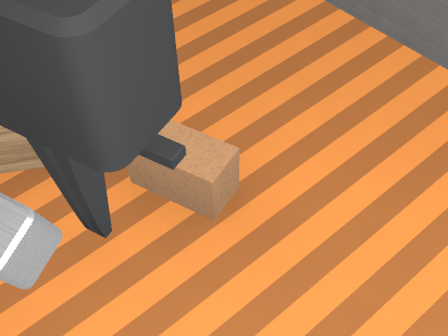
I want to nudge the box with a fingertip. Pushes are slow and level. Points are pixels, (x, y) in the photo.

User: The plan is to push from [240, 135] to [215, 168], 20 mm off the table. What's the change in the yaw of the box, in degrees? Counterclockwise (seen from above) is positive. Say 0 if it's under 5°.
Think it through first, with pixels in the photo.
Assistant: In the photo, it goes mostly down.
The center of mass is at [182, 165].
The push's line passes right of the center of mass.
Pushing down, right of the center of mass, turns it clockwise.
Answer: -18
